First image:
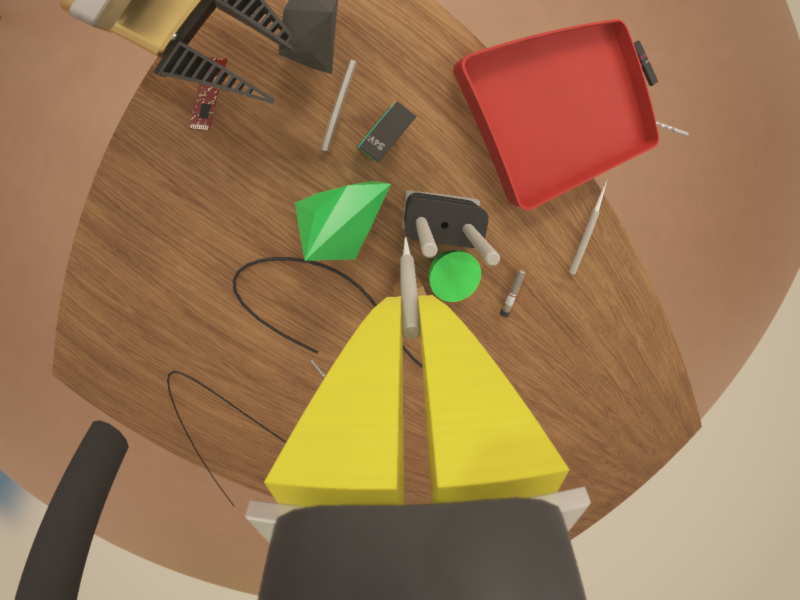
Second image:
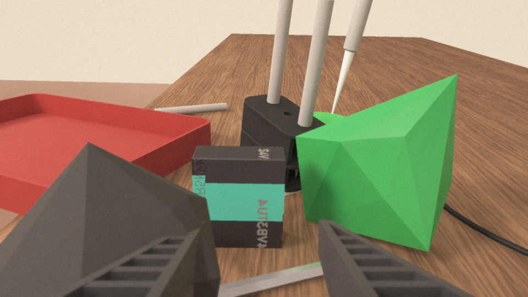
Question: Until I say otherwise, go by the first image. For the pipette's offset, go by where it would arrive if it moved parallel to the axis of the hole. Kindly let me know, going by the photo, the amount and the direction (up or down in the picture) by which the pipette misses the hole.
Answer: Down, 7.6 mm
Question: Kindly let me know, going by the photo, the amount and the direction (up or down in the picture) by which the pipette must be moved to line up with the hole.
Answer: Up, 7.6 mm
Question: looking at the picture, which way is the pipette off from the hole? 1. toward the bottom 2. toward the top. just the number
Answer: 1
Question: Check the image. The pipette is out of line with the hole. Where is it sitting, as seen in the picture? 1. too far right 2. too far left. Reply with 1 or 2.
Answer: 2
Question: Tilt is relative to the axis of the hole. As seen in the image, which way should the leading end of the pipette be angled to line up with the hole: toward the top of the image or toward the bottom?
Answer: bottom
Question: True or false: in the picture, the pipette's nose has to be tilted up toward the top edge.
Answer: False
